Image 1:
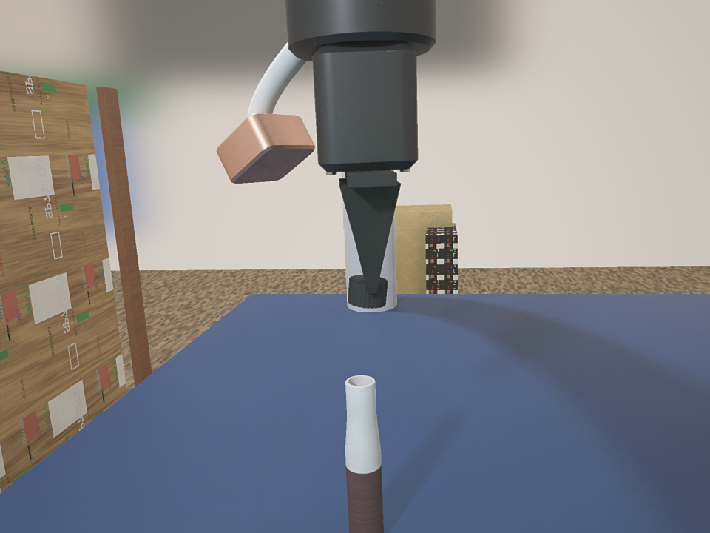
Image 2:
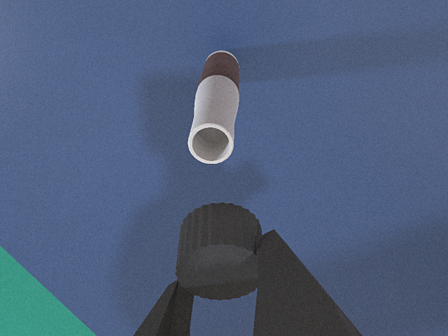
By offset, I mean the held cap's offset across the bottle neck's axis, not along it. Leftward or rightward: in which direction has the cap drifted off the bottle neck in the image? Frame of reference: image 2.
Rightward
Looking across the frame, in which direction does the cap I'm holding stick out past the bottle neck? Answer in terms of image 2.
To the right.
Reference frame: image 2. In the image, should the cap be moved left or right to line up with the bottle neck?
Left
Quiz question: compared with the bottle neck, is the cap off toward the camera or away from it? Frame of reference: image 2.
Away from it
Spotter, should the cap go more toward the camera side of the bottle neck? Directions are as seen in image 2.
Yes
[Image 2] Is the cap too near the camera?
No
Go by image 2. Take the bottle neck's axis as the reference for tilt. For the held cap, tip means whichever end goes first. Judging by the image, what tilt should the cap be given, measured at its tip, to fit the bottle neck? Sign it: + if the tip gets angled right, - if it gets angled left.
3°
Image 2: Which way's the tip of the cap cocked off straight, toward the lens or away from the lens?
Toward
